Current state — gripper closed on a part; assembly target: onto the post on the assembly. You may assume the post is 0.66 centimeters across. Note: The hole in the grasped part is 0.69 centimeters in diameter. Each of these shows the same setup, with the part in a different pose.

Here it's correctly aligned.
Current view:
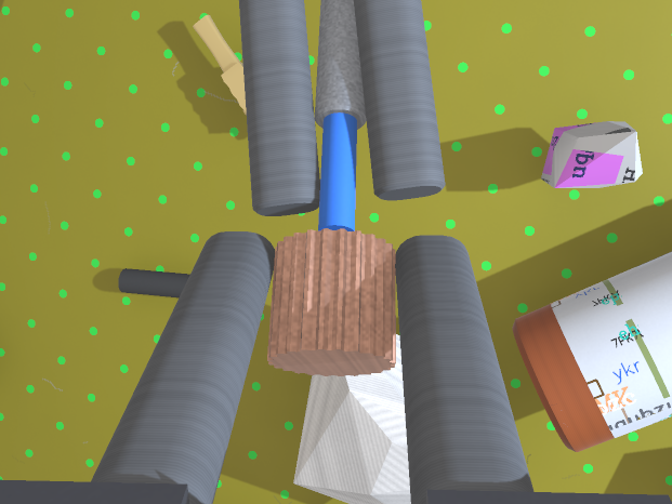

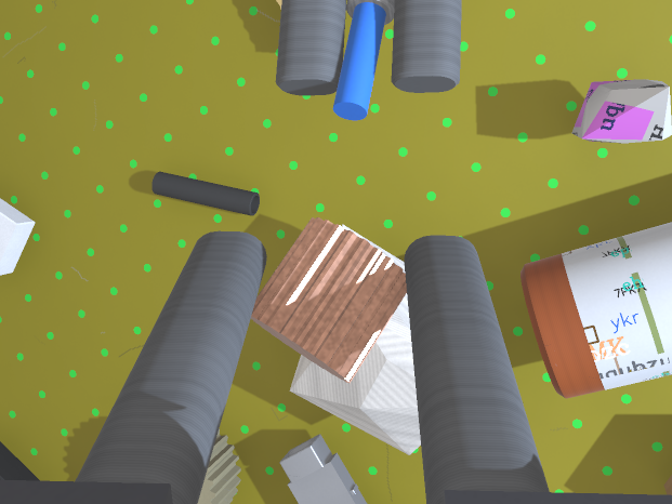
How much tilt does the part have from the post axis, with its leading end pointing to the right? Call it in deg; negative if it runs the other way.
+22
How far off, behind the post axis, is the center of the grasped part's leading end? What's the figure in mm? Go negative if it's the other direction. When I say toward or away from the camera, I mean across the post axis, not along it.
+2
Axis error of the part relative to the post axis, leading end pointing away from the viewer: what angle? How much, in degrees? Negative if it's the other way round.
-7
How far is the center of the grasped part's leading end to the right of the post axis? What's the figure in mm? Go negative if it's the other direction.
+7
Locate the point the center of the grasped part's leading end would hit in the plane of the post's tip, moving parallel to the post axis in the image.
[384, 122]

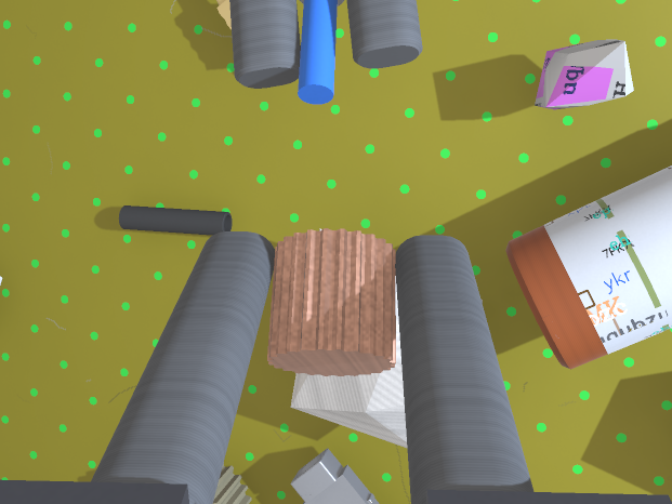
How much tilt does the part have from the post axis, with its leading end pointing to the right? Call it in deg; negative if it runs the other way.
0
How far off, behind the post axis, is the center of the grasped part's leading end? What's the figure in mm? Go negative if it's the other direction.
+8
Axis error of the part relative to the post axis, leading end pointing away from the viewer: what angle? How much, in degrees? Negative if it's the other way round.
0
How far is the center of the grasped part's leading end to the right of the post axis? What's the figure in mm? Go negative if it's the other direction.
+5
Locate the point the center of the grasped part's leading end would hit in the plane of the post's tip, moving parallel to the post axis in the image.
[340, 117]

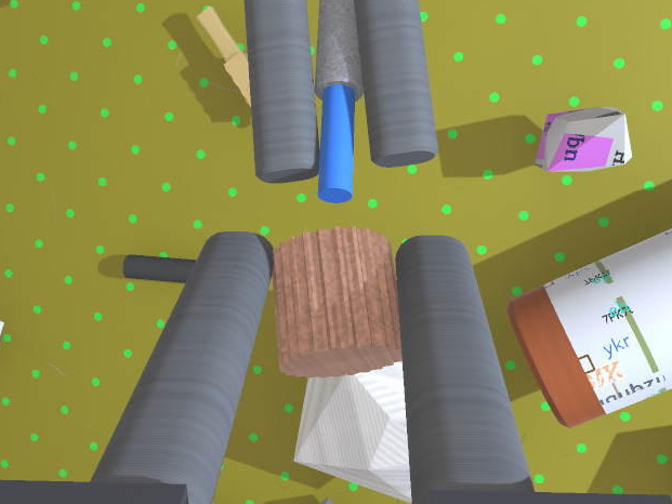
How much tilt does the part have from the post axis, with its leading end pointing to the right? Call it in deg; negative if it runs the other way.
-8
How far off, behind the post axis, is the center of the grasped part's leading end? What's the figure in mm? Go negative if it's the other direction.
-3
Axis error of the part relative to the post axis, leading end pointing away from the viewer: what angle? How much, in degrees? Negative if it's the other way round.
+1
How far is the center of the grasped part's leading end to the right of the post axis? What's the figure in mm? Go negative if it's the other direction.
0
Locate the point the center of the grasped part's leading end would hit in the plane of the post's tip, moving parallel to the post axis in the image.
[333, 187]

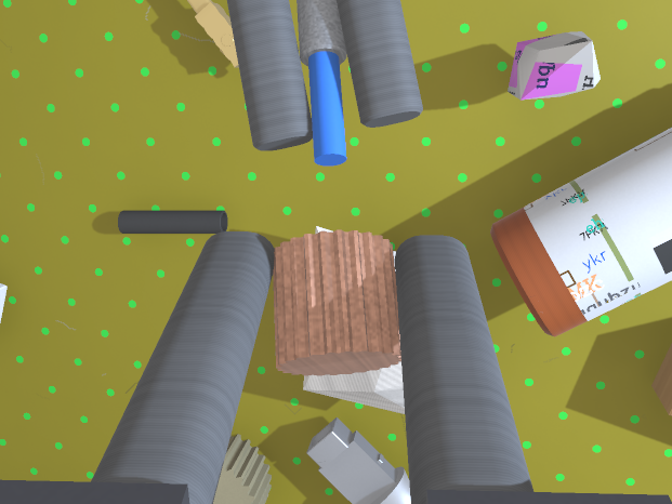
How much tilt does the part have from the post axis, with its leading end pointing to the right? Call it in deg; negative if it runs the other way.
0
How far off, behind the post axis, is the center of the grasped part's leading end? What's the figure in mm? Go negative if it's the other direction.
-12
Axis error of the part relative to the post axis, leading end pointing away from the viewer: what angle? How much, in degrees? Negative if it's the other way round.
+4
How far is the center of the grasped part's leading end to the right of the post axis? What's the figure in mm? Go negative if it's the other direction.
-1
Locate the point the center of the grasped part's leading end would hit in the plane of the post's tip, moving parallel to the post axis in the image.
[325, 137]
